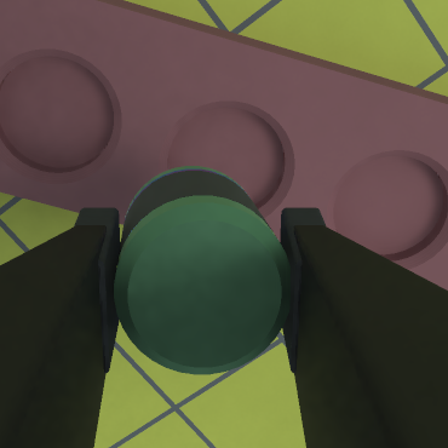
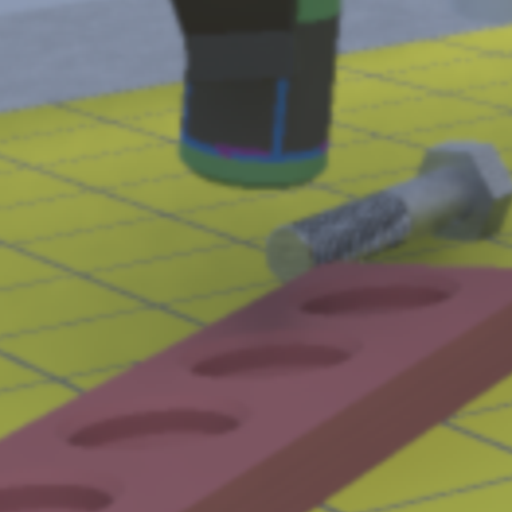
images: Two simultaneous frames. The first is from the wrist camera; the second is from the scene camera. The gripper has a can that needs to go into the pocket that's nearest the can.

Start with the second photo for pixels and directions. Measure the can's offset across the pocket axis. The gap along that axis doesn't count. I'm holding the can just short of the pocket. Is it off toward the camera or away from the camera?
It's off away from the camera.
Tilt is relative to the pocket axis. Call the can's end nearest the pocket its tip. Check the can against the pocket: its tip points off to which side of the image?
Left
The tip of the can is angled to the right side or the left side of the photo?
It is angled to the left side.
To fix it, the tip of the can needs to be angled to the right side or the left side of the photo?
It needs to be angled to the right side.
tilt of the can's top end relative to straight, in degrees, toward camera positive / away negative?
+5.9°
